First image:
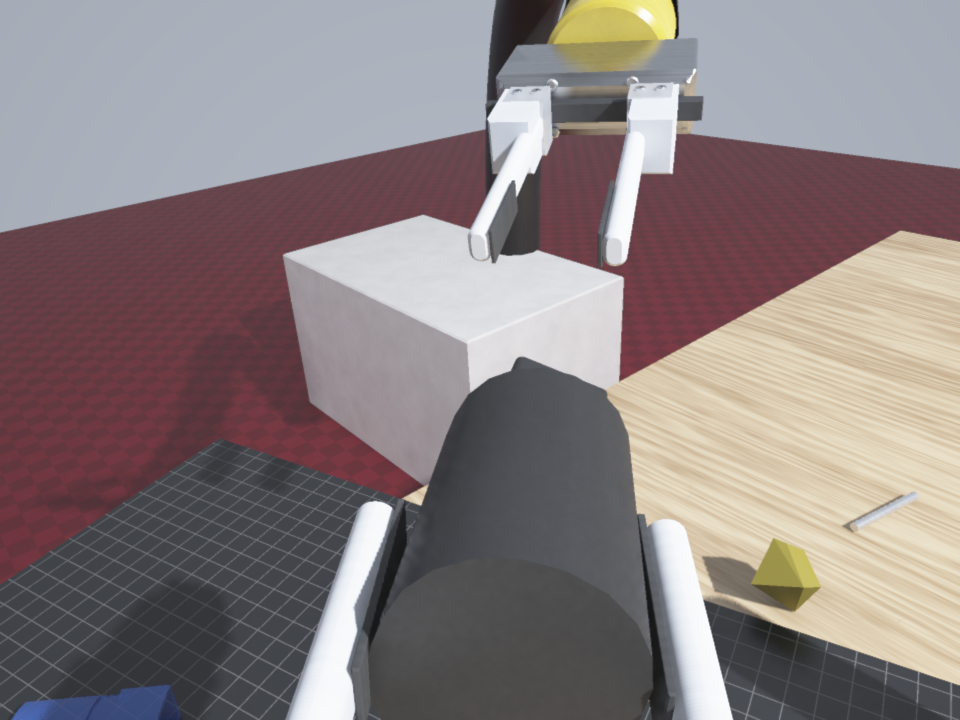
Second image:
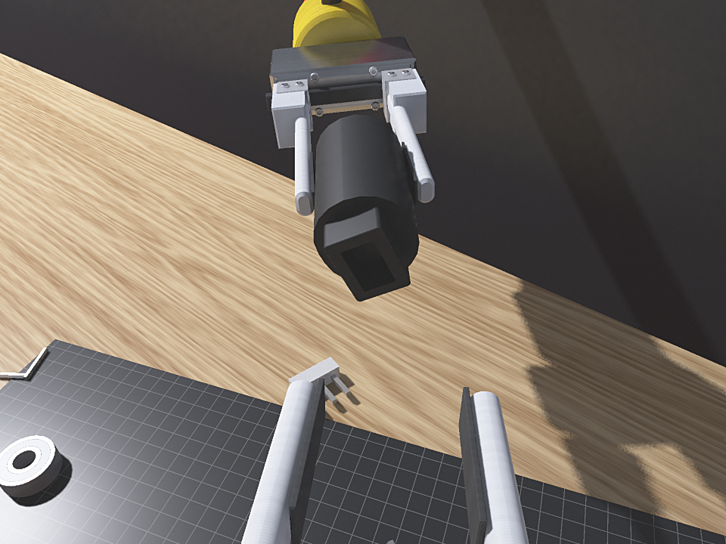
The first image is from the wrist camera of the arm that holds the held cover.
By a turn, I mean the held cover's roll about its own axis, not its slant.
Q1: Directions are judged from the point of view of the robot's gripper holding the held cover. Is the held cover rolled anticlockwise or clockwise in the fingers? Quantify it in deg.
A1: 20 degrees clockwise
